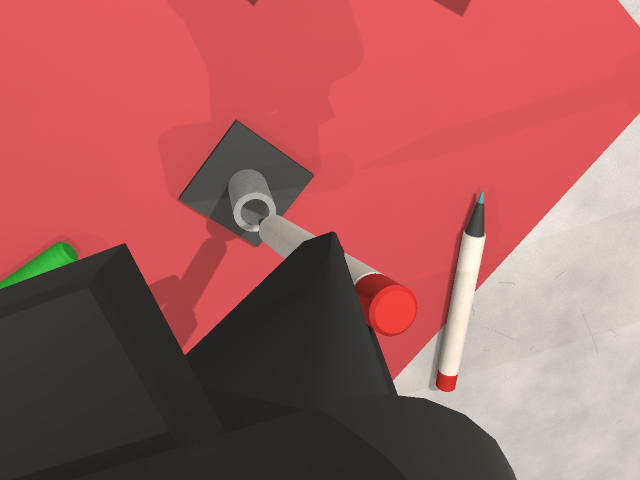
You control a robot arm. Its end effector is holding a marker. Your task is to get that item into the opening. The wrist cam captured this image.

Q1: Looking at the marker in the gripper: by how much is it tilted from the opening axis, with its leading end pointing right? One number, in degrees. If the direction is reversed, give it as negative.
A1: -10

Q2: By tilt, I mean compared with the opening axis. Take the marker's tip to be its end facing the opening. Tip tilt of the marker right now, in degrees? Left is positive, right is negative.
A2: +10°

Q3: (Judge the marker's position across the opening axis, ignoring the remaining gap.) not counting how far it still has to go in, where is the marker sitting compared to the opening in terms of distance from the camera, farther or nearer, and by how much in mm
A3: farther, 0.8 mm

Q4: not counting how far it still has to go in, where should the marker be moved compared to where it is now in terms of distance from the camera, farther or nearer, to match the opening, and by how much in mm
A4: nearer, 0.8 mm

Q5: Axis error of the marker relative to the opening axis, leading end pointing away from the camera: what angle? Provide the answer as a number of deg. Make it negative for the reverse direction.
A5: 12

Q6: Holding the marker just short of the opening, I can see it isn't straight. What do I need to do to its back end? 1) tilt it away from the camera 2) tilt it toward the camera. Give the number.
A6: 1

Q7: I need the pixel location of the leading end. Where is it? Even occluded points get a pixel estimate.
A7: (259, 220)

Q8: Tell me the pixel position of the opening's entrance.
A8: (255, 212)

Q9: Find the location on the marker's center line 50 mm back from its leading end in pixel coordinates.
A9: (292, 243)

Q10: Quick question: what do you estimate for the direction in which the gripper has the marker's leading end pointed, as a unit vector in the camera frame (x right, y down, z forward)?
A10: [-0.33, -0.19, 0.92]

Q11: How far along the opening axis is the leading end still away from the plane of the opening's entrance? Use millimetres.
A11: 7.2 mm

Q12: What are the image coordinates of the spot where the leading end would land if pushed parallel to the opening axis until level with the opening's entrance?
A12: (257, 213)

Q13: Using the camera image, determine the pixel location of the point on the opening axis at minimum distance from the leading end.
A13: (257, 219)

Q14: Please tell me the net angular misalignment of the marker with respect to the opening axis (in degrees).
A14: 16°
